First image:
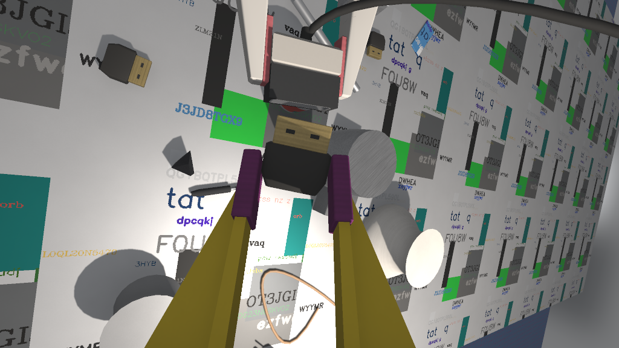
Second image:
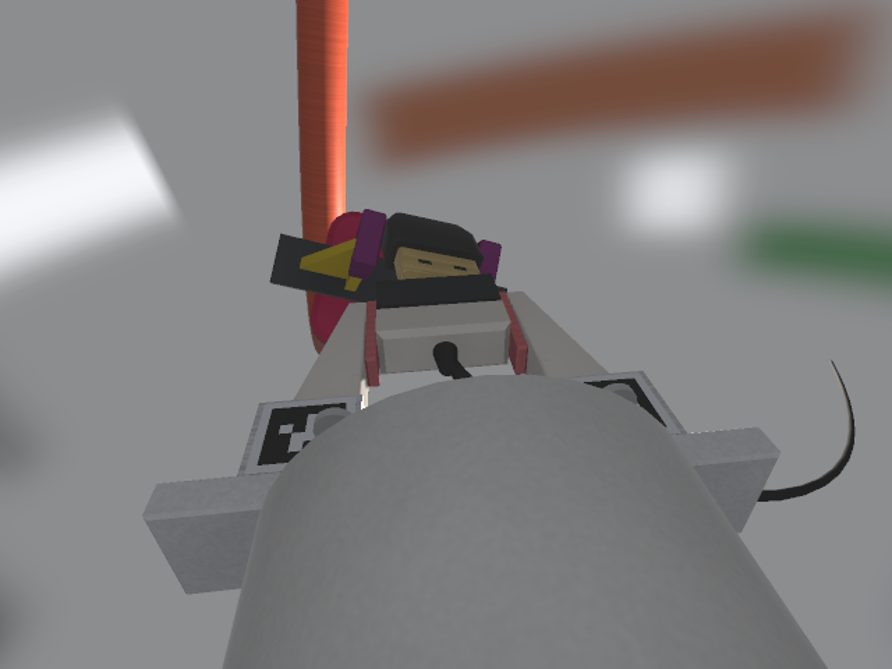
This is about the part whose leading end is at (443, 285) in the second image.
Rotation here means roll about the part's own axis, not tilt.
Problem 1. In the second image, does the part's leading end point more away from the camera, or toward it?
Toward
